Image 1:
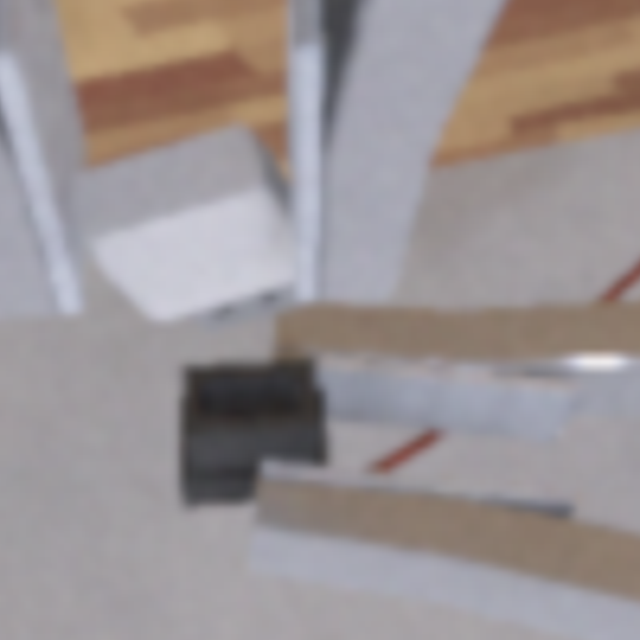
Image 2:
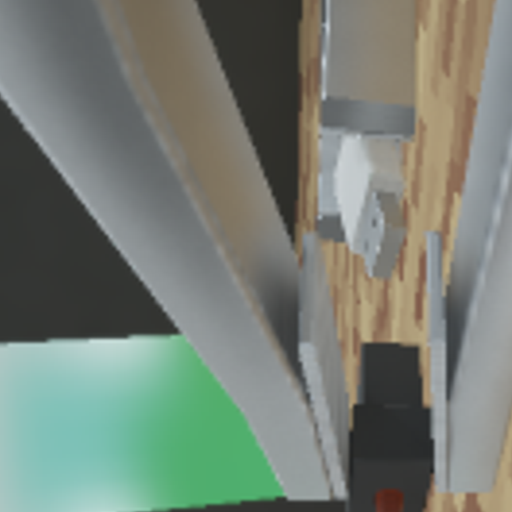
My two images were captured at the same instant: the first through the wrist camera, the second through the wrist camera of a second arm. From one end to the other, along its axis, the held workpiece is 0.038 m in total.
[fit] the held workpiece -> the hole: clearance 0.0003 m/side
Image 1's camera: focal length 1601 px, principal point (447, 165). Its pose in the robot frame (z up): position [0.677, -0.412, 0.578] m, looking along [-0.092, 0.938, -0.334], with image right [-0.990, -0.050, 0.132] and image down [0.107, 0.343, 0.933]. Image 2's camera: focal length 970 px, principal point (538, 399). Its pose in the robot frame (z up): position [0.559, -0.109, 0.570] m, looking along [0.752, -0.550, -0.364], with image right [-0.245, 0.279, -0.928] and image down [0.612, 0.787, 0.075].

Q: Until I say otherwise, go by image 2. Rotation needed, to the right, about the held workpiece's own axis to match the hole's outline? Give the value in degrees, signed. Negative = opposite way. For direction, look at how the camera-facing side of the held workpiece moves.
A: -11

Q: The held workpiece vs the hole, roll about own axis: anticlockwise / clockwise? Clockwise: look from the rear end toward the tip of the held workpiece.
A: Anticlockwise

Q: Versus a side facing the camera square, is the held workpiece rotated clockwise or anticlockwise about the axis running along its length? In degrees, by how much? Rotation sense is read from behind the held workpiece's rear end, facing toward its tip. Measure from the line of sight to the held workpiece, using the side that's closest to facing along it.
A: Anticlockwise, 27°

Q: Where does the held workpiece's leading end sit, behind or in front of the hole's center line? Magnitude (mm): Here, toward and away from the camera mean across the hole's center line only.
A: In front, 1.2 mm

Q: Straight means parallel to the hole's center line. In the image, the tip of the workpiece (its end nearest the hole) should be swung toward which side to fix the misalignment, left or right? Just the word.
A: left

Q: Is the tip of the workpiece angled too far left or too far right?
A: Too far right

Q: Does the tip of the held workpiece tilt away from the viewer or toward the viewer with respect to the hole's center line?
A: Toward

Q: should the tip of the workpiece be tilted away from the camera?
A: yes

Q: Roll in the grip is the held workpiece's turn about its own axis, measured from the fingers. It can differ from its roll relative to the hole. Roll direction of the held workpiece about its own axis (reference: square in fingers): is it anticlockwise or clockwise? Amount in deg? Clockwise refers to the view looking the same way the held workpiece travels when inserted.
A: Anticlockwise, 12°
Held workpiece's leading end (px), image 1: (253, 300)
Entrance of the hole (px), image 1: (249, 395)
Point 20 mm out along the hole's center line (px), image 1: (244, 329)
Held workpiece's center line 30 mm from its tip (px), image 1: (187, 210)
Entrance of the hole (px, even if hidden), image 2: (387, 373)
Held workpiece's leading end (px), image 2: (387, 253)
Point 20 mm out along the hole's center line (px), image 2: (385, 286)
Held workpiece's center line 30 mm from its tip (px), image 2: (363, 167)
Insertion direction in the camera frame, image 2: [0.10, 0.82, -0.57]
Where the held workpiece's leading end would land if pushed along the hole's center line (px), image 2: (389, 369)
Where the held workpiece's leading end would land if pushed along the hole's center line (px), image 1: (259, 393)
